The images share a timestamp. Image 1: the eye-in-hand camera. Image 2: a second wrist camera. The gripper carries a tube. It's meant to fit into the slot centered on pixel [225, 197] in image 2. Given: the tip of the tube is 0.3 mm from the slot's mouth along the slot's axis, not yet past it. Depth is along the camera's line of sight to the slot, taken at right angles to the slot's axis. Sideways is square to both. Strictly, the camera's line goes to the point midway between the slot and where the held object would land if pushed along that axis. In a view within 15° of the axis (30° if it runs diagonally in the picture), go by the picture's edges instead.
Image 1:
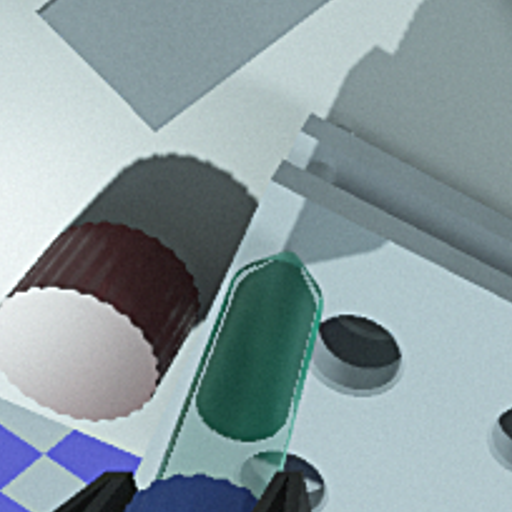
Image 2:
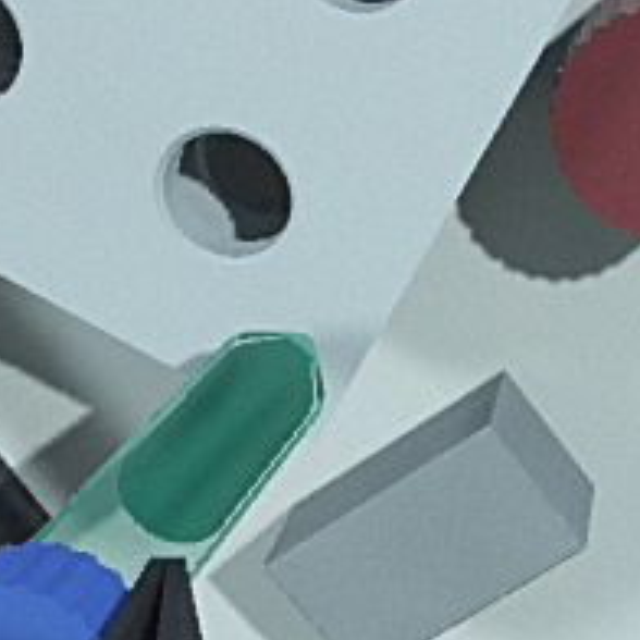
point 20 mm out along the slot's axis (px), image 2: x=174, y=252
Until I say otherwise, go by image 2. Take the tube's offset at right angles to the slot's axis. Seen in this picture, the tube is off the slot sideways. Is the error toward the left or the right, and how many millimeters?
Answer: Toward the right, 7 mm
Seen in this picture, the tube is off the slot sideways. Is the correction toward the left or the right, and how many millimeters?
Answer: Toward the left, 7 mm
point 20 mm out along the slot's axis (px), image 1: x=324, y=432
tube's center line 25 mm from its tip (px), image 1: x=260, y=349
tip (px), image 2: x=301, y=345
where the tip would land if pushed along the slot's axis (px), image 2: x=302, y=344
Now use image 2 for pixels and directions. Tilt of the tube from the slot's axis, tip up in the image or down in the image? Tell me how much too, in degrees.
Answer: 1° up
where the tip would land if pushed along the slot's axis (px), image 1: x=289, y=259
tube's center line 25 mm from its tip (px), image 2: x=223, y=435
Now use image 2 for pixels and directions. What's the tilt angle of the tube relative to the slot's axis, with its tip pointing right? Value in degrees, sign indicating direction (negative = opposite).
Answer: +6
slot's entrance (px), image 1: x=354, y=356
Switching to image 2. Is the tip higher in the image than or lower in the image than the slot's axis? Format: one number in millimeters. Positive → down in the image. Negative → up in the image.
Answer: +18
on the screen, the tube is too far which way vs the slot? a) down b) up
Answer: a
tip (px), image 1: x=288, y=260
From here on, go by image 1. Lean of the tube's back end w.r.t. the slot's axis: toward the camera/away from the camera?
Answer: toward
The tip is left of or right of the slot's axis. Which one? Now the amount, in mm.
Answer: 15 mm left
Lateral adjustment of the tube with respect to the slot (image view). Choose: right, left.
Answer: Right
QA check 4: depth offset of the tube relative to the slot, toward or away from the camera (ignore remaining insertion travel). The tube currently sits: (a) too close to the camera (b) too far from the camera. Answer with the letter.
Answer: a
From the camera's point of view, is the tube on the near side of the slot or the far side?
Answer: The near side.
